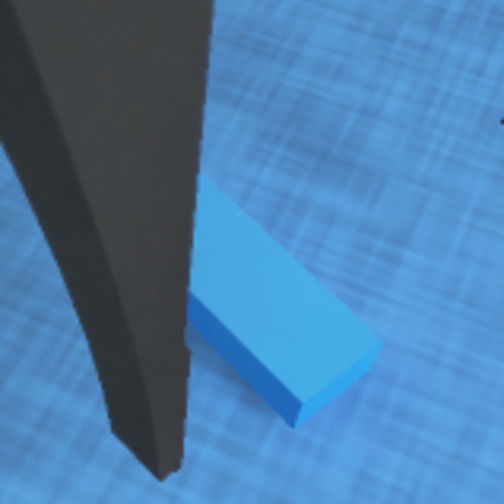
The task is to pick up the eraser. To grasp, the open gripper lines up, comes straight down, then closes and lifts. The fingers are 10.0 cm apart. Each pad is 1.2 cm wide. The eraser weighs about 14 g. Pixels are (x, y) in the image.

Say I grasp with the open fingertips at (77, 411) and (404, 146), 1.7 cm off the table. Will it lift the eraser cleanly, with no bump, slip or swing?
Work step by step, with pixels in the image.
Way in: clear.
Between the pads: nothing. They close 0.4 cm short of it.
Answer: No.
